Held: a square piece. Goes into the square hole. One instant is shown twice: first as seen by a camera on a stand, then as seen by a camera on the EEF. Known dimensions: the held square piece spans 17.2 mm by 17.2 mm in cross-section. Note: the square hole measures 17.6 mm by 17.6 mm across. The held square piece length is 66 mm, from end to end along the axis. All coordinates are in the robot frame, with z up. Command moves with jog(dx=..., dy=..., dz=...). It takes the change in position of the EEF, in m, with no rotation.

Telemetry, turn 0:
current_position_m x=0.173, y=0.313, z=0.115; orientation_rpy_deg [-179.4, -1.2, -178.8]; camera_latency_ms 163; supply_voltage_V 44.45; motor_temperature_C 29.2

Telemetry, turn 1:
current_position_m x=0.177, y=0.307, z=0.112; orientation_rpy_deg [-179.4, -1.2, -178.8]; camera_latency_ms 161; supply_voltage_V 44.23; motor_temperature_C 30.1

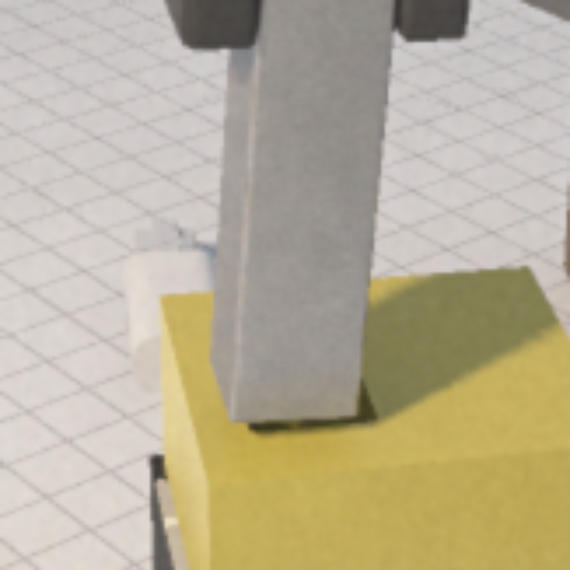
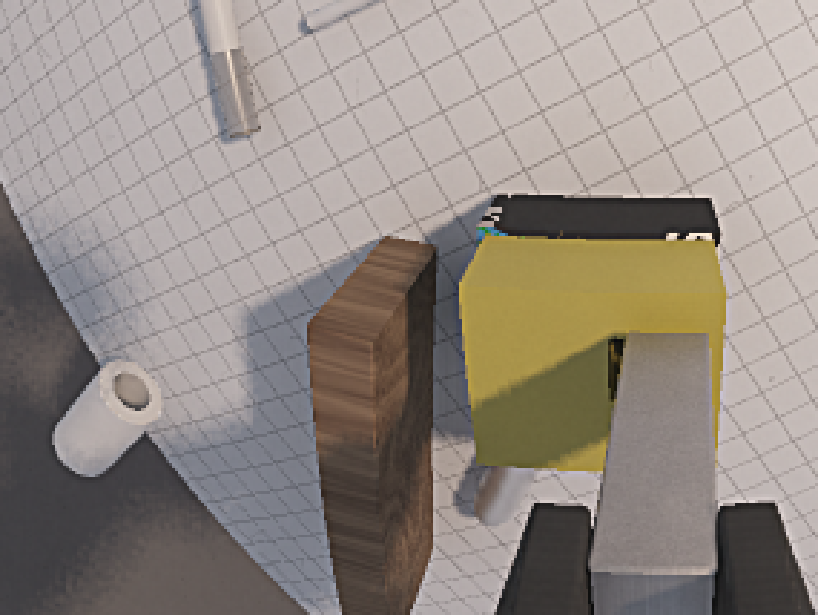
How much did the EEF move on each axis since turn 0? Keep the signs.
x=0.004, y=-0.006, z=-0.003
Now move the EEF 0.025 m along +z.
jog(dx=0.000, dy=0.000, dz=0.025)
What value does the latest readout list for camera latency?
161 ms
